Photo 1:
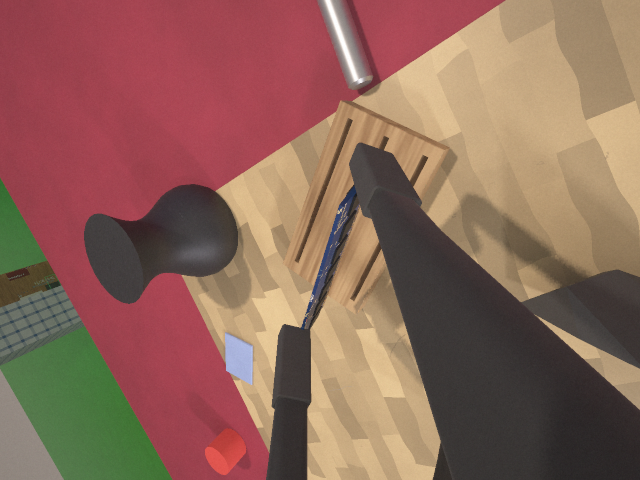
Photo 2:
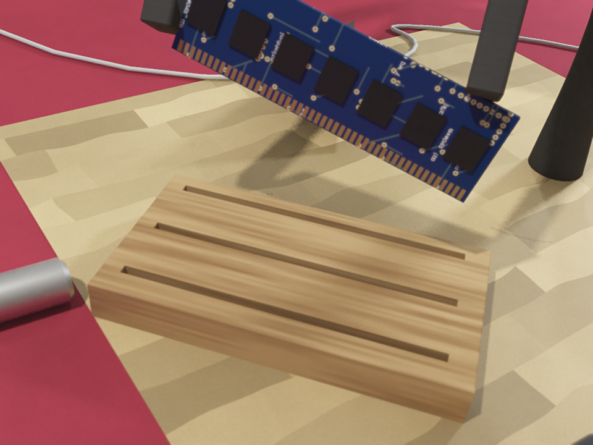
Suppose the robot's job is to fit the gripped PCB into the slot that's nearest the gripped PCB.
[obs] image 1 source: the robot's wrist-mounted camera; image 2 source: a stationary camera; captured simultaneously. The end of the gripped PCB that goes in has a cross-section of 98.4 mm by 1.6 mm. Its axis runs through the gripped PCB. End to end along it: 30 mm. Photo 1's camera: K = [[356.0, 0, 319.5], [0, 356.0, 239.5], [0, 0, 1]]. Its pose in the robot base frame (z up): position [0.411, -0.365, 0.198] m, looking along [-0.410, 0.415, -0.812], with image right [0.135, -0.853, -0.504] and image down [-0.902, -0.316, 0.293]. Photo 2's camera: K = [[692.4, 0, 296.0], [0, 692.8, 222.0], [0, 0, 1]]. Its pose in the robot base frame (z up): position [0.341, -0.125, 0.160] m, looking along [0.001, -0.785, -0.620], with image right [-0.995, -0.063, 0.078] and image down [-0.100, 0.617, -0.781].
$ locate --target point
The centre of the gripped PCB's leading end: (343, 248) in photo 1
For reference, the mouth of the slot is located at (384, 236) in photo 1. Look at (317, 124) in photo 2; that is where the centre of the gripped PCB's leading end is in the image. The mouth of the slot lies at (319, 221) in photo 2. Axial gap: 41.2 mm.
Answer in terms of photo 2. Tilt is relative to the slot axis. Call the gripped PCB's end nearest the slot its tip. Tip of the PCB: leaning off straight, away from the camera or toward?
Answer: Toward
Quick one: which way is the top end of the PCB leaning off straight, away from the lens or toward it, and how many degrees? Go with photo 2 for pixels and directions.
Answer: Away from the lens, 5.2°
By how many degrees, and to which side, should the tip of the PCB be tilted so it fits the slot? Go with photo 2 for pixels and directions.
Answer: 18.2° to the right
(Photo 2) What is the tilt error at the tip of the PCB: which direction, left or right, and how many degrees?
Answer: Left, 18.2°
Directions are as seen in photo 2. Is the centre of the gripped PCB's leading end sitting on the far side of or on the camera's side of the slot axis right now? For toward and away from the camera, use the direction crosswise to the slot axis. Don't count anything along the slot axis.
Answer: camera's side
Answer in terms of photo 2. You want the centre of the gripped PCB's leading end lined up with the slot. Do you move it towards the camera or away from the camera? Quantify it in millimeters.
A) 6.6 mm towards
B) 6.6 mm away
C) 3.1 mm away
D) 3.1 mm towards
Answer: B
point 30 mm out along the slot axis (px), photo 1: (363, 253)
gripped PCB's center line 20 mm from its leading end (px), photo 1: (324, 276)
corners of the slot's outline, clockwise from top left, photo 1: (421, 156), (427, 159), (354, 300), (350, 297)
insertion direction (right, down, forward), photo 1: [0.50, -0.29, 0.81]
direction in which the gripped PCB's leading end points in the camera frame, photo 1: [0.45, -0.59, 0.67]
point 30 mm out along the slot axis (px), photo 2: (328, 146)
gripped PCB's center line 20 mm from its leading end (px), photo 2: (346, 66)
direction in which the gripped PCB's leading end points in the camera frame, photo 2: [-0.39, 0.76, 0.53]
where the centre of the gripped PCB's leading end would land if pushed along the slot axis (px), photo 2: (305, 231)
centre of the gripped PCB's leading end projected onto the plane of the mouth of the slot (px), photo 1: (375, 226)
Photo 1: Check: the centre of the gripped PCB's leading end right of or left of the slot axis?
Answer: left
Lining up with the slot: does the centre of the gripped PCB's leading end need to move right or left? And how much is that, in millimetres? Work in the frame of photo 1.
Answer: 5.7 mm right
